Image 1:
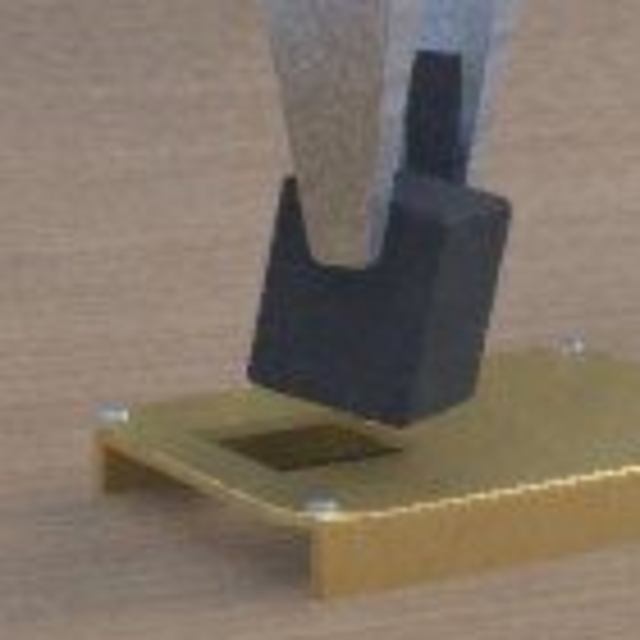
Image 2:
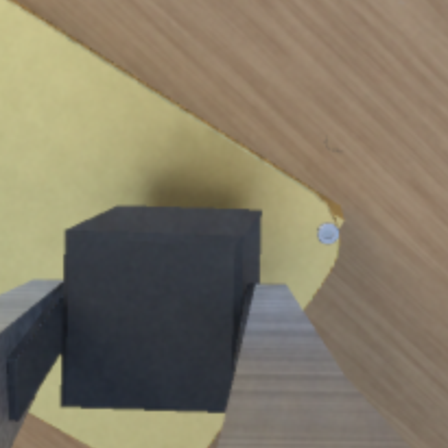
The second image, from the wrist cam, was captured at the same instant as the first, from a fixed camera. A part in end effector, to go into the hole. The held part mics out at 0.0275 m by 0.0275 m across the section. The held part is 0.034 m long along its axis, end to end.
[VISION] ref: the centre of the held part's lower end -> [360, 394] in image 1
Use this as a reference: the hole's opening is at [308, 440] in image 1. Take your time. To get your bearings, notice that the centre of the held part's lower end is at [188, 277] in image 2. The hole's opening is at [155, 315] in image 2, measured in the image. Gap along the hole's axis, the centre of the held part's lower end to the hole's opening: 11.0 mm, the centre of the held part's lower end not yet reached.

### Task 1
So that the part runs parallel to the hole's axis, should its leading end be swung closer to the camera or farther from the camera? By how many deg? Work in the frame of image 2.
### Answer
Closer, 7.6°
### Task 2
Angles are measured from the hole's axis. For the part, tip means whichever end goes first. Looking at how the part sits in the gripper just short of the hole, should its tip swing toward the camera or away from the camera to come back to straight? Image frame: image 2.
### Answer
Its tip should swing 7.6° toward the camera.
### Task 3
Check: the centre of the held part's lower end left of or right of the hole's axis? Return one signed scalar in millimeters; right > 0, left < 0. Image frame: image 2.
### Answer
3.9
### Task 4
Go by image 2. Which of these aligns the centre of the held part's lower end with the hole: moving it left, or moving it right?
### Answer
Left
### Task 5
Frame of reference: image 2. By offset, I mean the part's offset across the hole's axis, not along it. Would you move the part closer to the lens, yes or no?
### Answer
No
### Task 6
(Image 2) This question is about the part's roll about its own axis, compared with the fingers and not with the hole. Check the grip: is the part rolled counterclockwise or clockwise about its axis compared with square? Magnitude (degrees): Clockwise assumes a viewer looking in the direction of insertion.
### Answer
Clockwise, 0.2°
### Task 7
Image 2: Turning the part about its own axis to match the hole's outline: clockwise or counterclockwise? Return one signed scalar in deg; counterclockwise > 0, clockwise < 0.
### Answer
-31.9
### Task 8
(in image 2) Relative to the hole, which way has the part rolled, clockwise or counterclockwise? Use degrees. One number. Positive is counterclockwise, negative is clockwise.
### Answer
31.9
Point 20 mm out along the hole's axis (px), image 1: [309, 319]
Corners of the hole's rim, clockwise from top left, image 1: [187, 431], [333, 409], [430, 448], [281, 473]
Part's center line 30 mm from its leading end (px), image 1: [396, 210]
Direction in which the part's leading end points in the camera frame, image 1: [-0.20, 0.94, 0.29]
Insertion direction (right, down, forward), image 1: [-0.03, 0.95, 0.30]
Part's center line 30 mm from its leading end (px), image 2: [155, 317]
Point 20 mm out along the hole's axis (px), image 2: [138, 360]
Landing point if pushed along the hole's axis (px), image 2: [194, 258]
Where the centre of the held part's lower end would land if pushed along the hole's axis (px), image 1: [358, 462]
